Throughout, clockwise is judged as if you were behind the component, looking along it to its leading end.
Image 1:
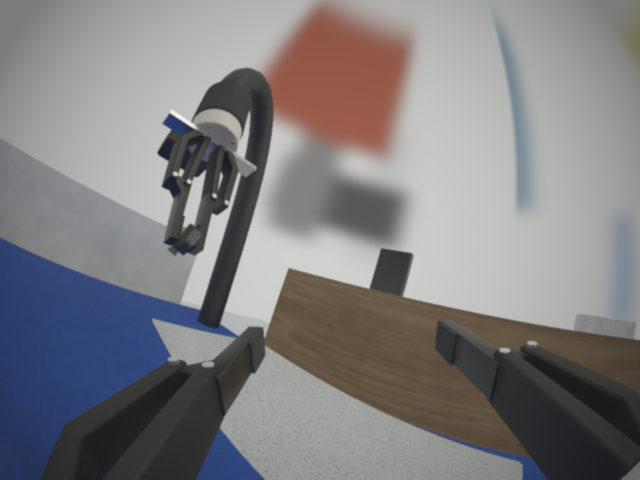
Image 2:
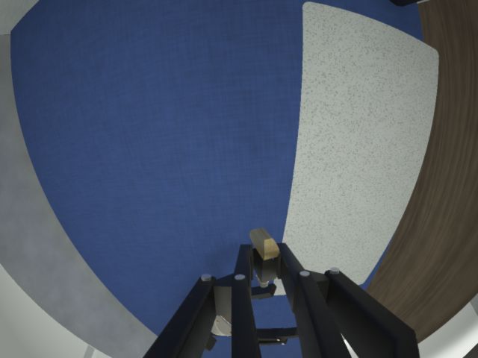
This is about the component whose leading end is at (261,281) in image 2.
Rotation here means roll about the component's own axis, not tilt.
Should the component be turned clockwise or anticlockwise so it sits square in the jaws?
clockwise

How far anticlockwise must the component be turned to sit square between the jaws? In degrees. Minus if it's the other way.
-18
